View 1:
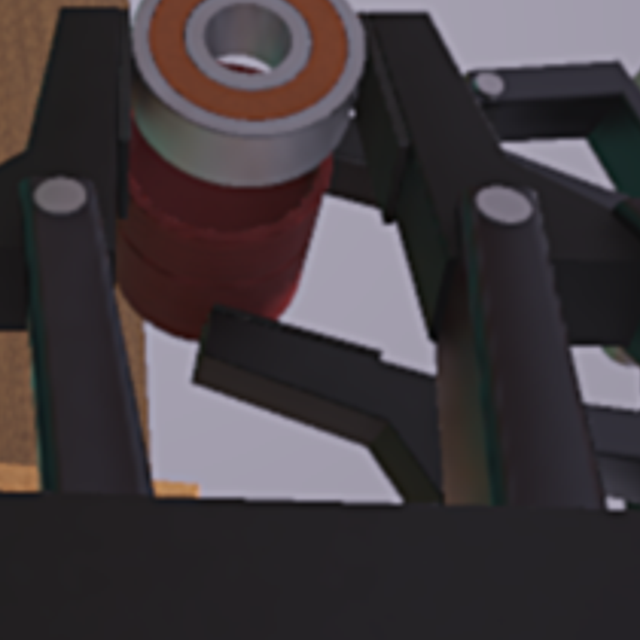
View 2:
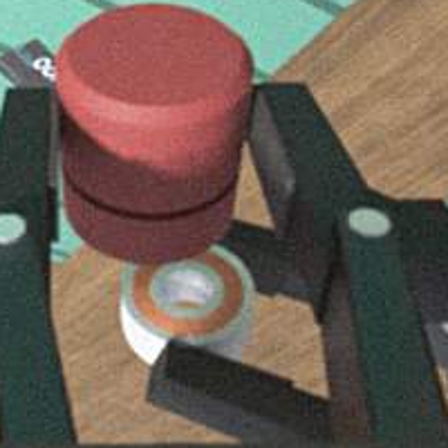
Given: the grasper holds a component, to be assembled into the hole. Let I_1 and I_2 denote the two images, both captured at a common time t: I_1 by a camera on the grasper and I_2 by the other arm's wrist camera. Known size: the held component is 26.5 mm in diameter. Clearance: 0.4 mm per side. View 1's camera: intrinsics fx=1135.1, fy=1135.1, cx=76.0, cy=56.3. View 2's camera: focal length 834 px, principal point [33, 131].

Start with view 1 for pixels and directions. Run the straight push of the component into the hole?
No. Swing the component's back end 3° away from the camera, pivoting on its leading end. Shift the component 1 mm left and 8 mm away from the camera. Then push it straight in.

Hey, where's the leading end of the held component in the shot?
[239, 89]

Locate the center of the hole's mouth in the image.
[221, 145]

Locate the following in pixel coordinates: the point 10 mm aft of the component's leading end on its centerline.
[247, 39]

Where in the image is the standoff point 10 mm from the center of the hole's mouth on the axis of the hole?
[227, 104]

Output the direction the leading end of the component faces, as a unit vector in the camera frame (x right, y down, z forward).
[0.02, 0.59, 0.81]

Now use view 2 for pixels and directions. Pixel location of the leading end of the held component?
[187, 288]

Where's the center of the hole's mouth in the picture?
[147, 199]

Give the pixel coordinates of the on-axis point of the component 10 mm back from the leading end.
[186, 318]

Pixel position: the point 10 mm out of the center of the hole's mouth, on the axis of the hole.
[146, 235]

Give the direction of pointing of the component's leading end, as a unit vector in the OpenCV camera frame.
[-0.11, -0.75, -0.66]

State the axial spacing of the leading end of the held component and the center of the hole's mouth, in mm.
25 mm

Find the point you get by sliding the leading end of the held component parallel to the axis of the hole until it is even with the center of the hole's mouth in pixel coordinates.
[195, 204]

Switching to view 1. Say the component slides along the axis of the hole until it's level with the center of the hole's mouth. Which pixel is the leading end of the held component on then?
[222, 197]

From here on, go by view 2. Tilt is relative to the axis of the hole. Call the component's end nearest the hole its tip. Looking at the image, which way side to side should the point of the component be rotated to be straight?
Right

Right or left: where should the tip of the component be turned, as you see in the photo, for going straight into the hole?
right
